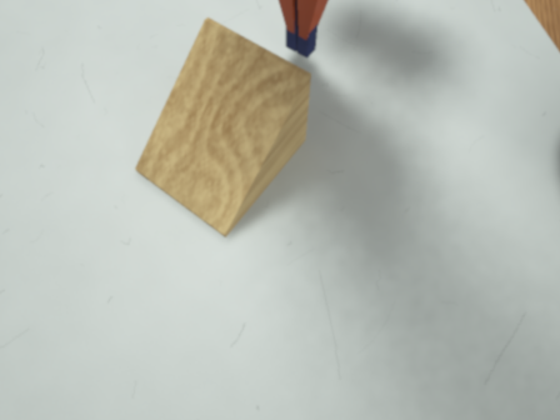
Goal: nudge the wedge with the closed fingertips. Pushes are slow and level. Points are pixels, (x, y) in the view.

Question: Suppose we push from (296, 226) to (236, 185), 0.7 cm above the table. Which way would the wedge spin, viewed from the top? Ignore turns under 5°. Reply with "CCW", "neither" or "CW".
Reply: CW
